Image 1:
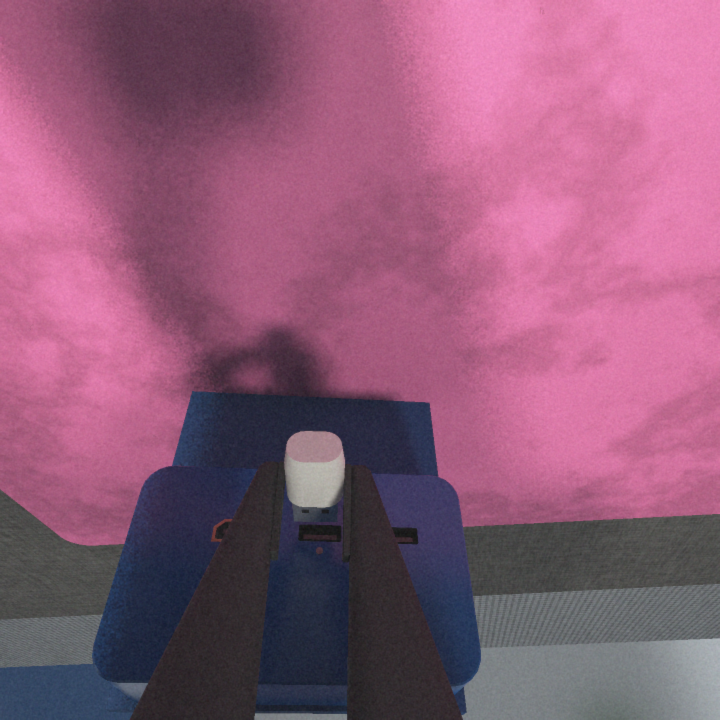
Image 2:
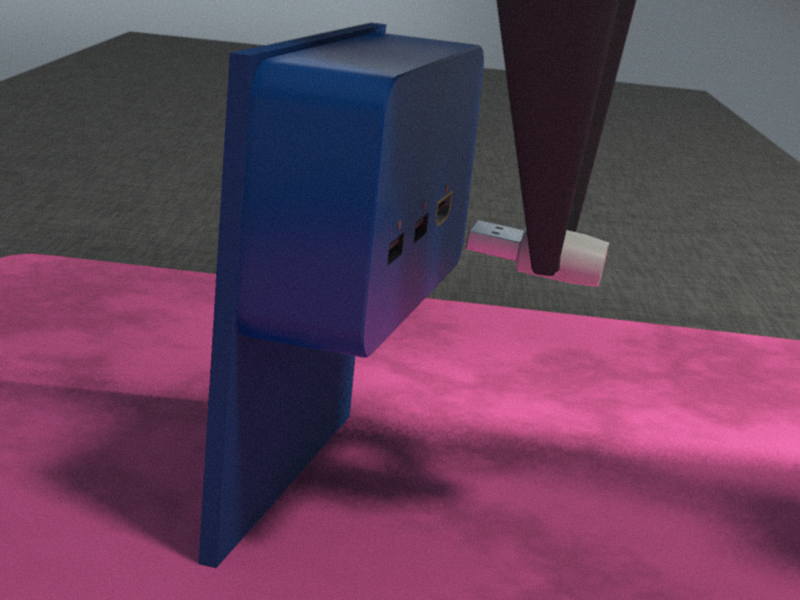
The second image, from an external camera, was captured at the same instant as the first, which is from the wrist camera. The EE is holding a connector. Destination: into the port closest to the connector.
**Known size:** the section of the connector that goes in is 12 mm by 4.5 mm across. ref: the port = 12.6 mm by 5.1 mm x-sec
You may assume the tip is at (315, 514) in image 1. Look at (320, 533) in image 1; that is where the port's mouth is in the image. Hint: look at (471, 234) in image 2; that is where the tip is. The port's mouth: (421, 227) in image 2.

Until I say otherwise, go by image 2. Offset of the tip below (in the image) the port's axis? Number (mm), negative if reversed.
0
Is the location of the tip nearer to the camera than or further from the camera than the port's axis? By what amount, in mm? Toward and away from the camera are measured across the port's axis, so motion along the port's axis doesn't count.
Further, 1 mm
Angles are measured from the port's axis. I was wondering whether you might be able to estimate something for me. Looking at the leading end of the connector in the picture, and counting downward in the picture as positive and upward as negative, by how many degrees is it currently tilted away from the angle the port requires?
-4°
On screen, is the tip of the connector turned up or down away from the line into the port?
up
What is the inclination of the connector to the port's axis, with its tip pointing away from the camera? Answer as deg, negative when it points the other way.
-3
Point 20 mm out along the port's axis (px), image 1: (322, 501)
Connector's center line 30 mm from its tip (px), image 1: (314, 448)
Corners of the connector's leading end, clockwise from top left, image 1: (294, 507), (337, 508), (337, 522), (293, 522)
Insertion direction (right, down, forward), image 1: [-0.08, 0.67, 0.74]
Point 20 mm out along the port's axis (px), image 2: (506, 241)
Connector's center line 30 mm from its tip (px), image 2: (599, 263)
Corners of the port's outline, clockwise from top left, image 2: (415, 222), (428, 211), (426, 232), (413, 244)
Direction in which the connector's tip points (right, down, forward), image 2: [-0.96, -0.23, 0.16]
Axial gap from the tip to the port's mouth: 12 mm
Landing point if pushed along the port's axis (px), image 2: (422, 226)
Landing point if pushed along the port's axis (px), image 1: (315, 532)
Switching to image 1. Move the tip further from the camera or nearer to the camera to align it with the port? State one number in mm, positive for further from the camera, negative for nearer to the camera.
0
